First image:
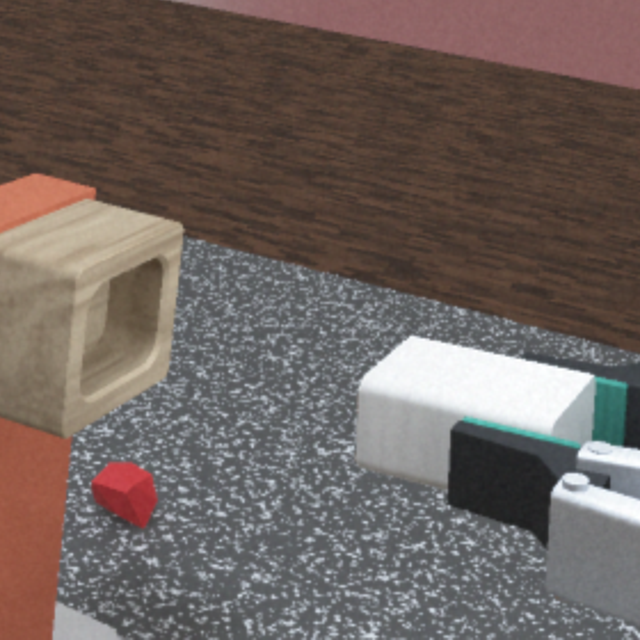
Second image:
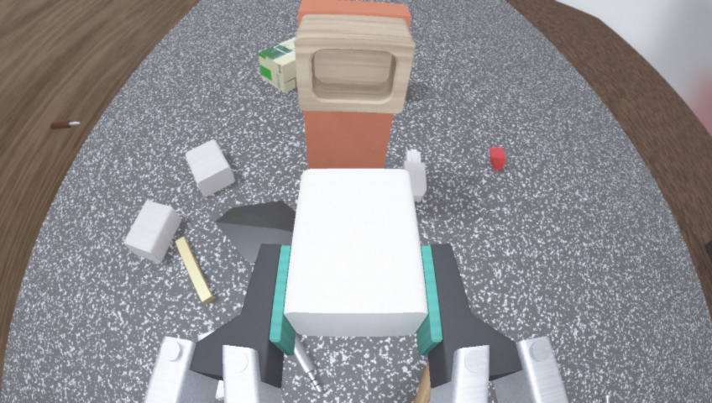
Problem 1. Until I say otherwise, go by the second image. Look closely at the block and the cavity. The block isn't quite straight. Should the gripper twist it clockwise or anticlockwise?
clockwise
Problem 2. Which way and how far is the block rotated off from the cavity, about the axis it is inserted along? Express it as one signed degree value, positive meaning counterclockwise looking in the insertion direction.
+3°
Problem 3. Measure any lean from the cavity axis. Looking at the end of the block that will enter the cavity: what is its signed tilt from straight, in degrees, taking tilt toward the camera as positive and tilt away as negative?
-4°
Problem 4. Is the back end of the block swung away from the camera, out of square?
No
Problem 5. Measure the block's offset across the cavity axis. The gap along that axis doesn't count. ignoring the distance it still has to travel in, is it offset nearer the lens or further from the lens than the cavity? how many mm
nearer the lens, 0.8 mm
